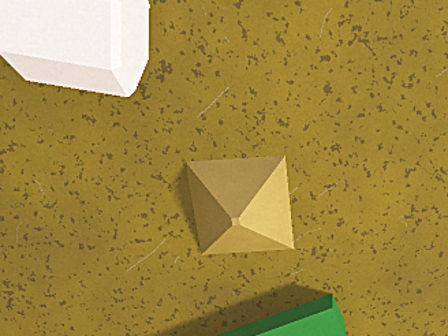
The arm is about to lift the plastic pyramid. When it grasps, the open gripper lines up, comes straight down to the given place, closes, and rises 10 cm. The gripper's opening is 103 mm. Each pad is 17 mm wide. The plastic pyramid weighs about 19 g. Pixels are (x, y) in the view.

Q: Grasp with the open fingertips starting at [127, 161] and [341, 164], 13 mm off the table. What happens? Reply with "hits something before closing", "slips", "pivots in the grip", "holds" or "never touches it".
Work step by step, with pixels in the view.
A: Way in: clear.
Between the pads: nothing. They close 4 mm to the side of it.
Answer: never touches it
